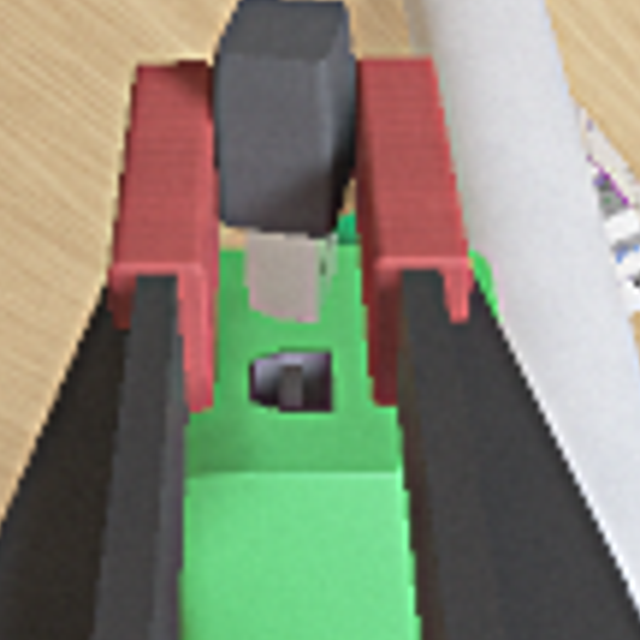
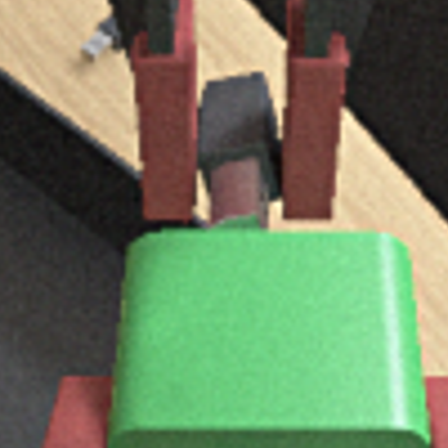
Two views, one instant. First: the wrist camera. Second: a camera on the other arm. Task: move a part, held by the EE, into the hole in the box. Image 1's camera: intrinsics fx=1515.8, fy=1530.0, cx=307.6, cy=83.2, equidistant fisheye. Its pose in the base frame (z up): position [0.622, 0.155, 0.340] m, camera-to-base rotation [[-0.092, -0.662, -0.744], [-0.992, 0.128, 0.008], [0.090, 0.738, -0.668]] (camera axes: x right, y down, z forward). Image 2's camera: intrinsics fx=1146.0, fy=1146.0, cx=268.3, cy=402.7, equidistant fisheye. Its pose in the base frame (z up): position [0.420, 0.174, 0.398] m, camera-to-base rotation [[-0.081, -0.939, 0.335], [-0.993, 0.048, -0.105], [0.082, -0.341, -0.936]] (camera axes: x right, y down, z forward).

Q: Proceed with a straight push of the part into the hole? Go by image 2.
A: No. Twist the part 12.4° anticlockwise, as seen from its rear end. Then slide it straight in.
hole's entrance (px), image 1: (291, 380)
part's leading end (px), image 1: (290, 295)
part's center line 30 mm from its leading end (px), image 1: (282, 32)
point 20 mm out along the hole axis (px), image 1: (287, 228)
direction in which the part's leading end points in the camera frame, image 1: [0.02, 0.85, 0.53]
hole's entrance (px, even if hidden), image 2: (235, 299)
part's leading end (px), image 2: (238, 237)
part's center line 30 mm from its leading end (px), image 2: (240, 104)
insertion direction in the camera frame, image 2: [0.00, 0.81, -0.59]
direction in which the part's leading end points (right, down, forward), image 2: [0.00, 0.81, -0.59]
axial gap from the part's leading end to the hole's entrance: 11.6 mm
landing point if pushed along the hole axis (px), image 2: (236, 299)
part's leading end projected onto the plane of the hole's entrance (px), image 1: (292, 380)
